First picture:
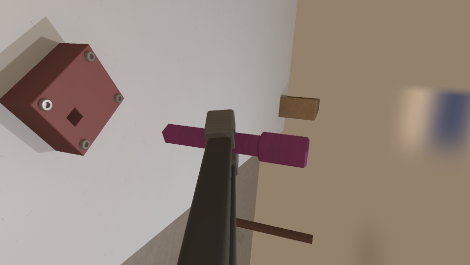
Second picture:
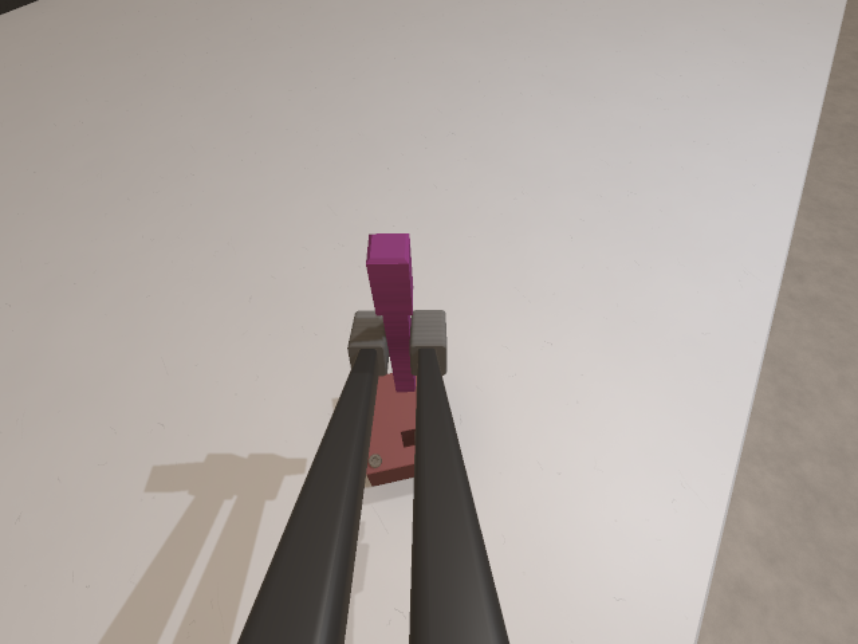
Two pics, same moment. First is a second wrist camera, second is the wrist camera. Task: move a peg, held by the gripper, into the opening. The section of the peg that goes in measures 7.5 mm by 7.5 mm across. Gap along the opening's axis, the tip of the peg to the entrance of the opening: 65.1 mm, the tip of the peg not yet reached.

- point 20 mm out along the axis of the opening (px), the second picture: (408, 423)
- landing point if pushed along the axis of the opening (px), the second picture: (413, 439)
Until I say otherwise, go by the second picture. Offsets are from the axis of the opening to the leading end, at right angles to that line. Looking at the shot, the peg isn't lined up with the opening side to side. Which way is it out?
Right
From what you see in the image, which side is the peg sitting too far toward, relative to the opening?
The right
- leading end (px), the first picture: (166, 133)
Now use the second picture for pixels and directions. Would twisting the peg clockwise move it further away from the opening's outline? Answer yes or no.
Yes
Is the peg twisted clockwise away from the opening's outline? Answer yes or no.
Yes
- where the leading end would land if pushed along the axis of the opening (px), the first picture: (75, 120)
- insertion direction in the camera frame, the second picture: [0.03, 0.56, 0.83]
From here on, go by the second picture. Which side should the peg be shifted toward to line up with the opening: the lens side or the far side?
the far side
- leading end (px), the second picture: (405, 383)
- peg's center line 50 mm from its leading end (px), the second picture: (396, 308)
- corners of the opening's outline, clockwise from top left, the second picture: (400, 431), (416, 428), (419, 443), (403, 447)
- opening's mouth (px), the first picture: (75, 117)
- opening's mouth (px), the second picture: (410, 437)
